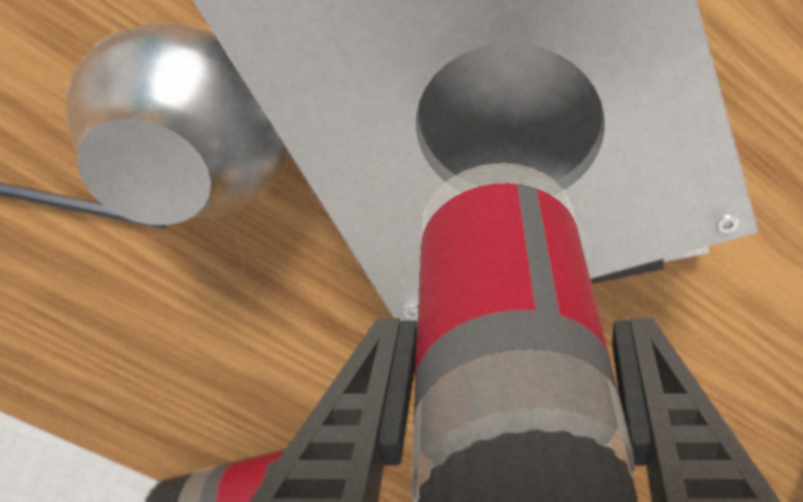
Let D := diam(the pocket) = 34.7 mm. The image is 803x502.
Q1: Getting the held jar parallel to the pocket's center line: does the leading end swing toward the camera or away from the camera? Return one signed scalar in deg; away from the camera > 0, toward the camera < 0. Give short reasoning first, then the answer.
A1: If it were straight, the held jar would be seen about 39° from end-on
It's seen about 39° from end-on
Its rear end leans 39 - 39 = 0°
=> 0
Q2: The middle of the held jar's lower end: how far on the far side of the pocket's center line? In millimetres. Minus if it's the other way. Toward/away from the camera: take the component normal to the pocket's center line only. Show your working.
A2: Leading end at (497, 218), pocket at (510, 128)
Gap along the axis ≈ 18.4 mm
Pushed straight in, it lands at (499, 155)
Its miss has a component of 26.8 px away from the camera
Scale that way ≈ 4.53 px/mm
Offset = 26.8 / 4.53 = 5.9 mm
=> +5.9
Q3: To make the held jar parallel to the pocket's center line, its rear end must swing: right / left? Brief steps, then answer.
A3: Leading end at (497, 218)
30 mm back along its center line: (512, 366)
If it were straight, that would be at (492, 366)
The difference has a component of 19.7 px right
At about 7.72 px/mm, that's 19.7 / 7.72 = 2.6 mm
Its rear end leans asin(2.6 / 30) = 5° that way, so its leading end points left
=> Left
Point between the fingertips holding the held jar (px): (515, 330)
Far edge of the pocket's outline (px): (508, 204)
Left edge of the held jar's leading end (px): (434, 220)
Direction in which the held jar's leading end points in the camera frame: [-0.08, -0.49, 0.87]
